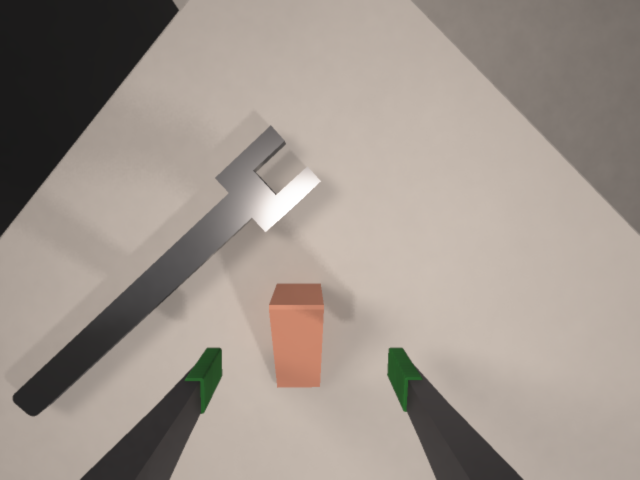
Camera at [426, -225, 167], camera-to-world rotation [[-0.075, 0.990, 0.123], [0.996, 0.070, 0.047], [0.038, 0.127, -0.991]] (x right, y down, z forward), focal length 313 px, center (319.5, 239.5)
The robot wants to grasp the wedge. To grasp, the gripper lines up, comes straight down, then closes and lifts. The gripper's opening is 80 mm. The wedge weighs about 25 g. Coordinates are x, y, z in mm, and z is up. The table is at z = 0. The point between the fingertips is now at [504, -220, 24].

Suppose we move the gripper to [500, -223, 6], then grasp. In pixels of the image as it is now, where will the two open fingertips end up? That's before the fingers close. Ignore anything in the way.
[225, 337] and [374, 337]

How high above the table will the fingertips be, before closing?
6 mm

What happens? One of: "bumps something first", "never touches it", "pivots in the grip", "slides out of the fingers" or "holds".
holds

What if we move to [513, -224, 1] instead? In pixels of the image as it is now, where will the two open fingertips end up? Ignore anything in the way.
[226, 354] and [369, 354]

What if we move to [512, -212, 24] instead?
[238, 379] and [401, 378]
